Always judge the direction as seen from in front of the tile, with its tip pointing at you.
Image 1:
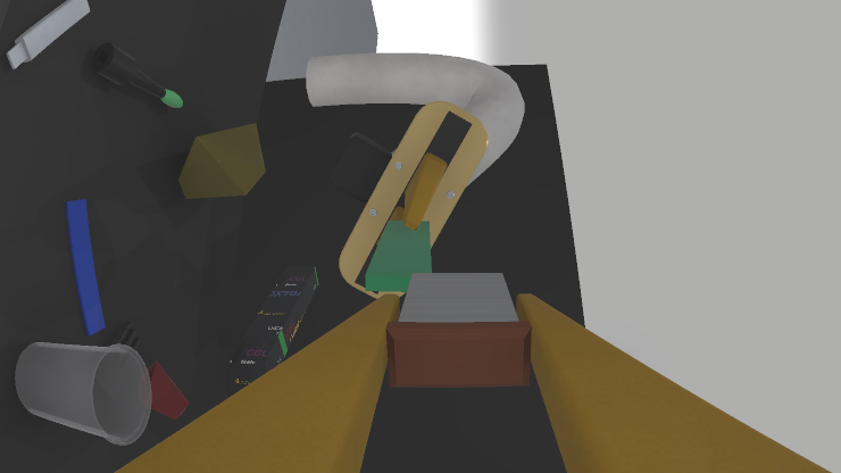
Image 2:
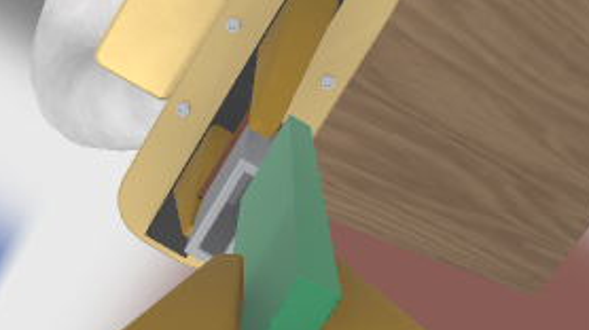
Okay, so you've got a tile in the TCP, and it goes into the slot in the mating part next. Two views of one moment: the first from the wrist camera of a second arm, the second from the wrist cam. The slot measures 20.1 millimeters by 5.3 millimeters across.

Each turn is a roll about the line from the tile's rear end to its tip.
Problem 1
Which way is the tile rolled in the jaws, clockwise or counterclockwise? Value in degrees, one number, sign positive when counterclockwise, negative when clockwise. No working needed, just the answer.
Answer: 28
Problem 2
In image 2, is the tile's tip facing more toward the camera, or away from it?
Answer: Away
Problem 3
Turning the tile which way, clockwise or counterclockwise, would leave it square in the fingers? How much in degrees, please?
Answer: 28 deg clockwise
